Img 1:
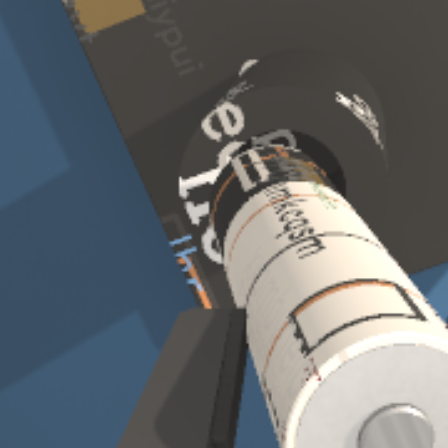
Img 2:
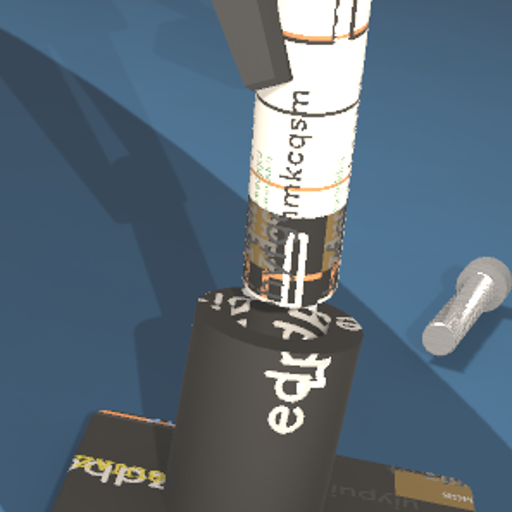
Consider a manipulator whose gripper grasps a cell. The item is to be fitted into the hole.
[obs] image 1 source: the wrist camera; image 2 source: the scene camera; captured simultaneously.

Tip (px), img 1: (270,204)
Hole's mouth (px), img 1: (284,190)
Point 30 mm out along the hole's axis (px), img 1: (263,258)
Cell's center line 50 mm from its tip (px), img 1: (350,354)
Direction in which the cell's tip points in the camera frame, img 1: [-0.25, -0.25, 0.94]
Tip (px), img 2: (289,282)
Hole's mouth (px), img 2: (279,318)
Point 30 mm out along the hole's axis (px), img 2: (310,170)
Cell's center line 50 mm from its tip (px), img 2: (312,38)
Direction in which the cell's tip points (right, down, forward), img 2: [0.00, 0.78, 0.62]
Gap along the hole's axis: 7.3 mm
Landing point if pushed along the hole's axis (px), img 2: (282,317)
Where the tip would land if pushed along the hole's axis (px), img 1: (275,190)
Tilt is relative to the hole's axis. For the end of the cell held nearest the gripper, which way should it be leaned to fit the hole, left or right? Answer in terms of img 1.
left
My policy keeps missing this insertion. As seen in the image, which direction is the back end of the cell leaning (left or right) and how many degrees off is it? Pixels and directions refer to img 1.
Right, 14 degrees
